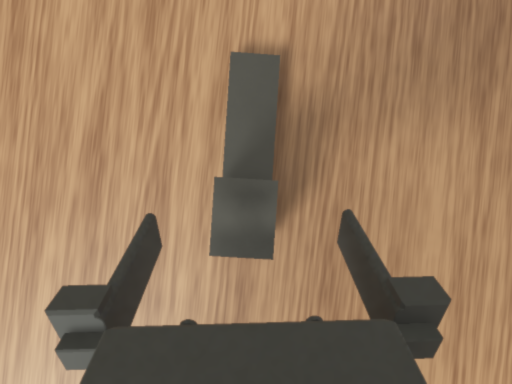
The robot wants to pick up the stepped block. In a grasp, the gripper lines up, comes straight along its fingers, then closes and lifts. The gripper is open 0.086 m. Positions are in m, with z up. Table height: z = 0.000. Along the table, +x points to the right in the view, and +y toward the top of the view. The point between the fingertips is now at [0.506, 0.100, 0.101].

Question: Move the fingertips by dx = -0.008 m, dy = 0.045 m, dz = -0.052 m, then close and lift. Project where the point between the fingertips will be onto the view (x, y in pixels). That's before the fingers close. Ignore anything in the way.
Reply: [238, 152]

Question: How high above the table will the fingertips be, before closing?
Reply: 0.049 m

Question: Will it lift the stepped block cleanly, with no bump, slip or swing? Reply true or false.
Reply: false

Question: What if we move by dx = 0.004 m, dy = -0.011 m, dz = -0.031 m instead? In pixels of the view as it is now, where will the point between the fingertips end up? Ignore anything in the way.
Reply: [255, 241]

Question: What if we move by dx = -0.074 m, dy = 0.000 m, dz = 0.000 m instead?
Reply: [93, 230]

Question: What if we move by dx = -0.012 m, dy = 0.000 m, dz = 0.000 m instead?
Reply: [225, 229]

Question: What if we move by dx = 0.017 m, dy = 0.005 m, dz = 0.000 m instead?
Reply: [284, 218]
